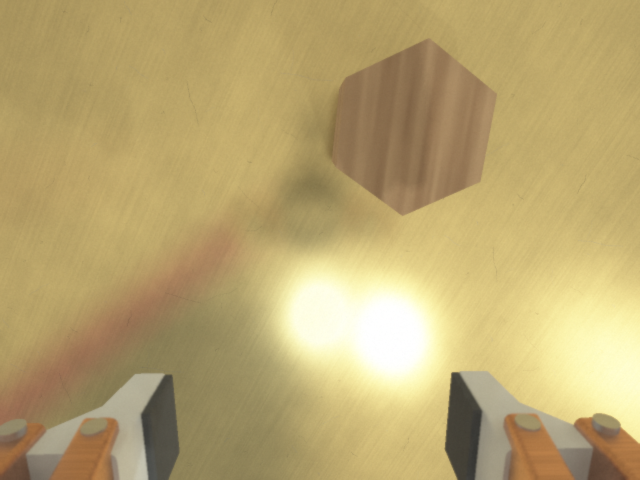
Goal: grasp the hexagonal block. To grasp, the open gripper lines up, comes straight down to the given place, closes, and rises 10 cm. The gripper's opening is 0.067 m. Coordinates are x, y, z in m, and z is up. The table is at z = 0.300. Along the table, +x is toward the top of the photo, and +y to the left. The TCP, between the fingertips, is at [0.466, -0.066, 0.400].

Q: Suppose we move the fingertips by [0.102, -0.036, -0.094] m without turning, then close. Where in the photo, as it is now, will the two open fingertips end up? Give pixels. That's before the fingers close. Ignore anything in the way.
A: [316, 41] and [482, 42]

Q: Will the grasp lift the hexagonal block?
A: No.
